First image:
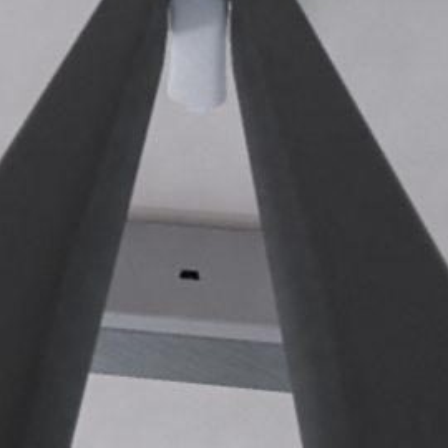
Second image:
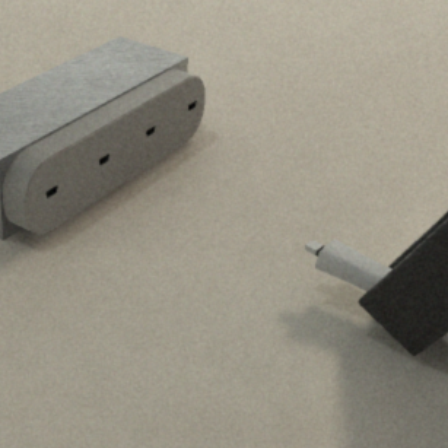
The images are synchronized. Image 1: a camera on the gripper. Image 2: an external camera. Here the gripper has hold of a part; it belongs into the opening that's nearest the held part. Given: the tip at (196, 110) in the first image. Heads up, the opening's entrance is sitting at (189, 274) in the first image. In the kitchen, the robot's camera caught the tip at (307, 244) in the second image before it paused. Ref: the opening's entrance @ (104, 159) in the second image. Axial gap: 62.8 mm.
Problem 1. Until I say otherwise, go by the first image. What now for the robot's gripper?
Tilt the part's back end 6° toward the viewer, pivoting on its tip. Turn it 9° anticlockwise, as seen from its back end. Move the part 1.1 mm toward the viewer. Then slide it straight in.
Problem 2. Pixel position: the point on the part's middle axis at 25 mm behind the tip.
(199, 7)
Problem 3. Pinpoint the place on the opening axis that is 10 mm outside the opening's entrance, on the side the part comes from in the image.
(190, 254)
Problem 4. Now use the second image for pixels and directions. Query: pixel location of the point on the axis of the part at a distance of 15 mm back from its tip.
(364, 272)
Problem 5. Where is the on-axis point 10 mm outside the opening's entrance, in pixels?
(133, 171)
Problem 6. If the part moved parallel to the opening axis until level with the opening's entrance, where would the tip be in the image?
(104, 163)
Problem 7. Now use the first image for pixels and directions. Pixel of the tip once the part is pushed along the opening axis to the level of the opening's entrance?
(190, 269)
